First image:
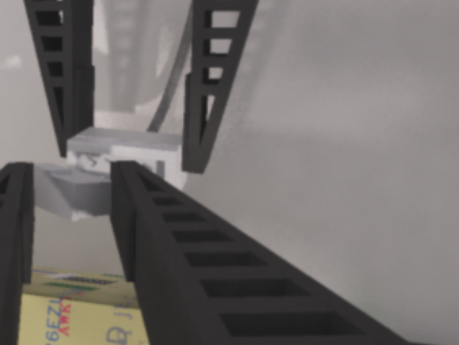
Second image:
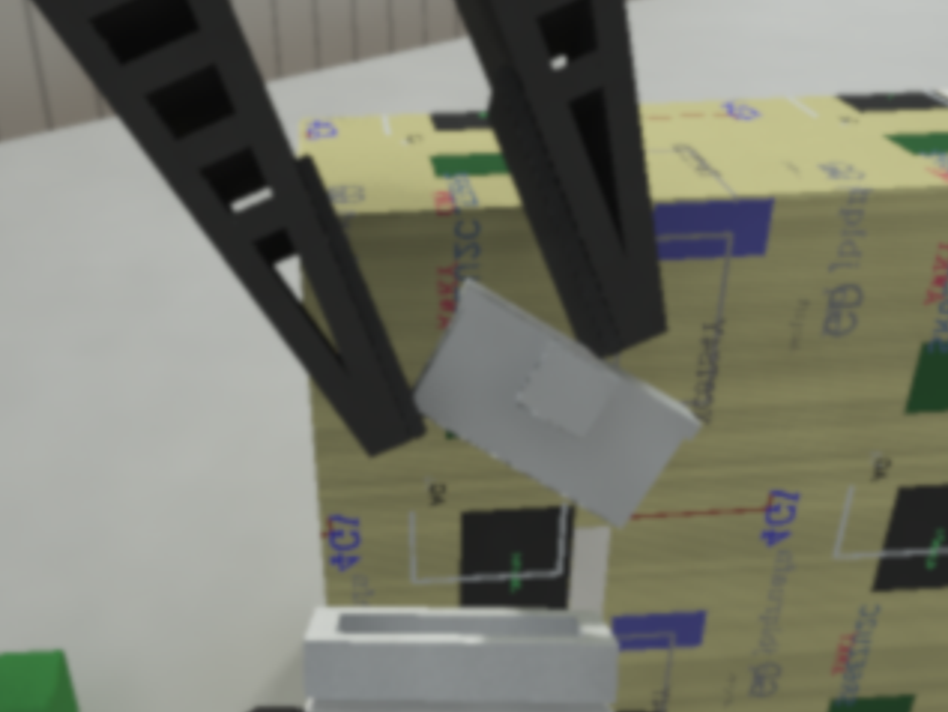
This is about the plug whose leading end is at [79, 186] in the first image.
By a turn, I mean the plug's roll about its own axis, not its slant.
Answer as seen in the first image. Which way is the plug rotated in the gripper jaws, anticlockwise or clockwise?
clockwise
